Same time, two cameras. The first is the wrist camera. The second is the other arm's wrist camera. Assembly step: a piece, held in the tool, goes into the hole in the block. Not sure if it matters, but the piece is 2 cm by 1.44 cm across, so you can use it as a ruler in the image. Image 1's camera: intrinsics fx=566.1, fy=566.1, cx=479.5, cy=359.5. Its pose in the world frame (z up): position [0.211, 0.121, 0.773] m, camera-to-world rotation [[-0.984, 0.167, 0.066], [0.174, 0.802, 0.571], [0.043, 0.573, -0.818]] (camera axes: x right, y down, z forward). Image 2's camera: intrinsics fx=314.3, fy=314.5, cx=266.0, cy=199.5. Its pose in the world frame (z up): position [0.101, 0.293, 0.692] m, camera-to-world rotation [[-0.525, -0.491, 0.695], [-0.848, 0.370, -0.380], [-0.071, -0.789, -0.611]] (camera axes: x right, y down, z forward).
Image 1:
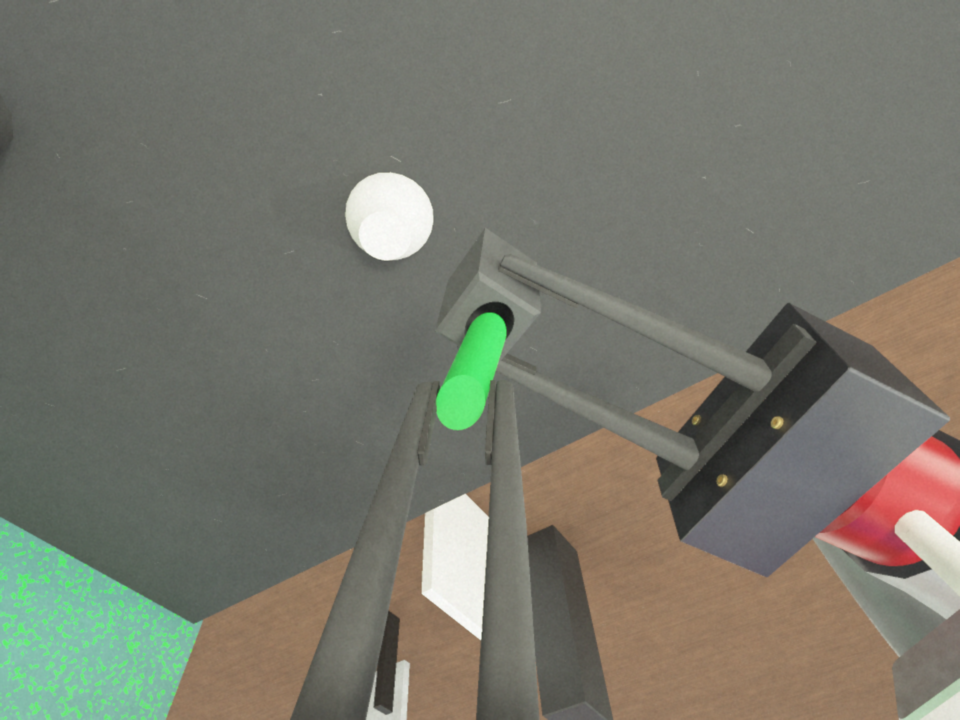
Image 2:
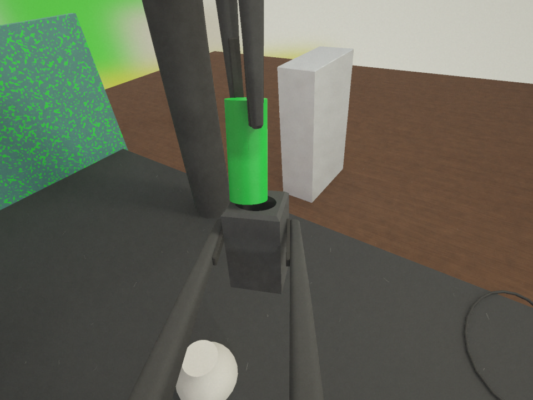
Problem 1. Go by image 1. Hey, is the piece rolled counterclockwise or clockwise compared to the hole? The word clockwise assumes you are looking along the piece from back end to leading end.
Counterclockwise

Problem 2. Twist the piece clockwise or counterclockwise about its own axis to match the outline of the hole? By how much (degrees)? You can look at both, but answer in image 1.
14° clockwise

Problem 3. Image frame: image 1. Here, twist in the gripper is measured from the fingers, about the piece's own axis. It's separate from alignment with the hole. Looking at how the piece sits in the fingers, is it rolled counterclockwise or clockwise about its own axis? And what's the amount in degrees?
23° clockwise

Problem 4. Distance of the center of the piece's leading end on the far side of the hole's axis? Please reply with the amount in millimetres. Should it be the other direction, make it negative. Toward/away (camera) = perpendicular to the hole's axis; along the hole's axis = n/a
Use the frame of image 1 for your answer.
3

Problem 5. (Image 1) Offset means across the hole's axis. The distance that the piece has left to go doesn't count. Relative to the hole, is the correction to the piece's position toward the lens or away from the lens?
Toward the lens
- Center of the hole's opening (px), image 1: [489, 326]
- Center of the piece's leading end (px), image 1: [486, 336]
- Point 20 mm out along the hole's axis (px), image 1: [486, 352]
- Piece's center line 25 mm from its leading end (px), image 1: [474, 365]
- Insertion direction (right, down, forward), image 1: [0.06, -0.52, 0.85]
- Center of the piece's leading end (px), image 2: [248, 199]
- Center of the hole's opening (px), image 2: [255, 202]
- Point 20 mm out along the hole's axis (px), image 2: [252, 168]
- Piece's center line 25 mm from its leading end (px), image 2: [247, 152]
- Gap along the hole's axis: 2 mm
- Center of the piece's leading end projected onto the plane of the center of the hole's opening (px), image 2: [248, 202]
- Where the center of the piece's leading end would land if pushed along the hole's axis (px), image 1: [486, 333]
